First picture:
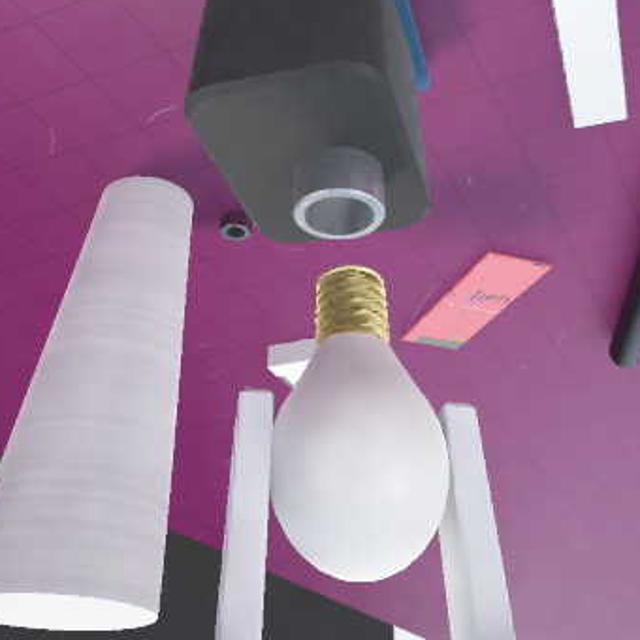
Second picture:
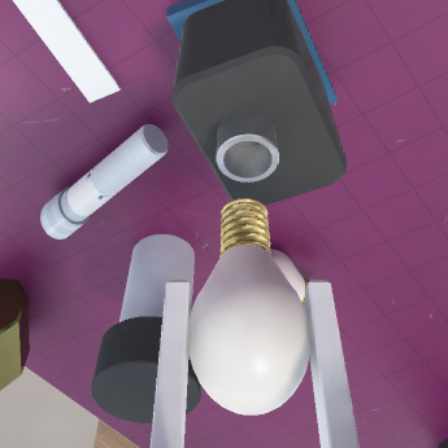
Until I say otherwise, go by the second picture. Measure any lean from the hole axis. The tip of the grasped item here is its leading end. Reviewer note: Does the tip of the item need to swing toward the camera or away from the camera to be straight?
The tip needs to swing 7.7° away from the camera.
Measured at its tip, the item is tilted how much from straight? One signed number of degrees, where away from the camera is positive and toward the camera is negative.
-7.7°
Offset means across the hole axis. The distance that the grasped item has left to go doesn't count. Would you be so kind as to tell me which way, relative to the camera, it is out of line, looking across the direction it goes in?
Away from the camera
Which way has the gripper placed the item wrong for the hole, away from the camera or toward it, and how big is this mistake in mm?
Away from the camera, 3.0 mm.
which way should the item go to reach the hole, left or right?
right
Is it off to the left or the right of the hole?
left
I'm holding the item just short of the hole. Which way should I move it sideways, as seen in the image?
Right.
